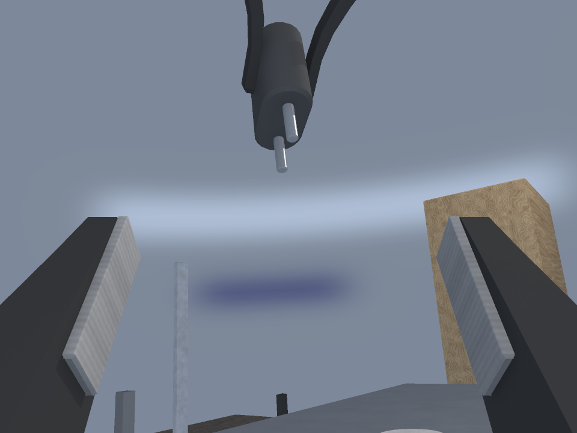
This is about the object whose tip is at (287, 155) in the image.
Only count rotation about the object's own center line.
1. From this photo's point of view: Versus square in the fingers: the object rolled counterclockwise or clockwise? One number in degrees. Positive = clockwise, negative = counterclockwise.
-6
